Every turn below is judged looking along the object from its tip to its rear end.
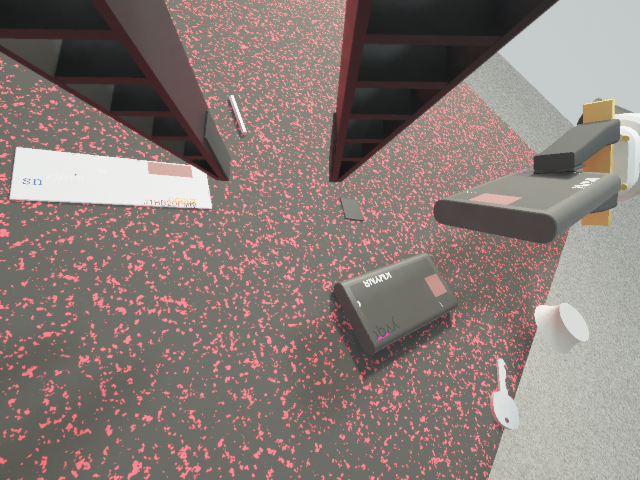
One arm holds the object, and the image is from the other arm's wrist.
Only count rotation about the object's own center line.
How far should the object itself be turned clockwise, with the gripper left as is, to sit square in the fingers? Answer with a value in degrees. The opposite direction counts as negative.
-8
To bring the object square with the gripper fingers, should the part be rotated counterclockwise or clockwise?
counterclockwise
